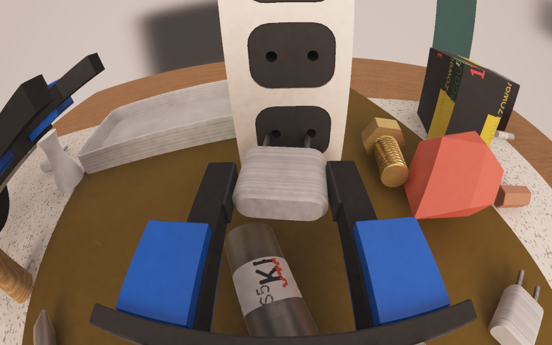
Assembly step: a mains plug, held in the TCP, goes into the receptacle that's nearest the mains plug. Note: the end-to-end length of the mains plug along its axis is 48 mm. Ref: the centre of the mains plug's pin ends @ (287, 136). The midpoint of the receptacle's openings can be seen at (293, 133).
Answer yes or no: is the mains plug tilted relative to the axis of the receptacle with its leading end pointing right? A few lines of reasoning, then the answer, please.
Leading end at (287, 136)
30 mm back along its center line: (283, 175)
If it were straight, that would be at (288, 173)
The difference has a component of 6.0 px left
At about 2.42 px/mm, that's 6.0 / 2.42 = 2.5 mm
Its rear end leans asin(2.5 / 30) = 5° that way, so its leading end points right
=> yes
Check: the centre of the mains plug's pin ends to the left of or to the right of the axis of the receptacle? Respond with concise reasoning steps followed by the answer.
Leading end at (287, 136), receptacle at (293, 133)
Gap along the axis ≈ 4.0 mm
Pushed straight in, it lands at (287, 132)
Its miss has a component of 5.9 px left
Scale that way ≈ 1.87 px/mm
Offset = 5.9 / 1.87 = 3.2 mm
=> left
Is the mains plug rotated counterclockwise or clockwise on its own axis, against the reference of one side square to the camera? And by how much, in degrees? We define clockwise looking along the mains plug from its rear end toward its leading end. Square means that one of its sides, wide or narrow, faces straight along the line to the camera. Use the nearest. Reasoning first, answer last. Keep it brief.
Across its leading end, its midline runs from (265, 135) to (310, 137)
Square to the camera, that would run from (265, 133) to (309, 139)
So it's rolled about 6° counterclockwise
=> 6 degrees counterclockwise
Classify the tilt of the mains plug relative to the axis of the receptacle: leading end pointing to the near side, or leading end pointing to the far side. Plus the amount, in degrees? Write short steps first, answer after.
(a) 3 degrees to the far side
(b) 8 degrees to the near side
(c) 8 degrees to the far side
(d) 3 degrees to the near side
Leading end at (287, 136)
30 mm back along its center line: (283, 175)
If it were straight, that would be at (288, 173)
The difference has a component of 2.7 px to the far side
At about 1.86 px/mm, that's 2.7 / 1.86 = 1.5 mm
Its rear end leans asin(1.5 / 30) = 3° that way, so its leading end points to the near side
=> d
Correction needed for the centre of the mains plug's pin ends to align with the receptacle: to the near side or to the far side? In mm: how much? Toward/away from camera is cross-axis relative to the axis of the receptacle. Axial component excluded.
0.8 mm to the far side
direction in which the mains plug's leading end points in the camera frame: [0.10, -0.69, 0.72]
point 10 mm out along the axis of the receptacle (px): (294, 143)
